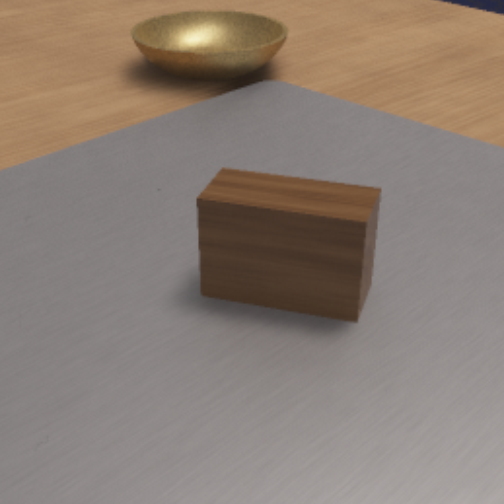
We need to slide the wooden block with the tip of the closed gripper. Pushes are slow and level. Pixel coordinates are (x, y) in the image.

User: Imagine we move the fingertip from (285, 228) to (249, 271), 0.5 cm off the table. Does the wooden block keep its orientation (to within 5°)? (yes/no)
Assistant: no
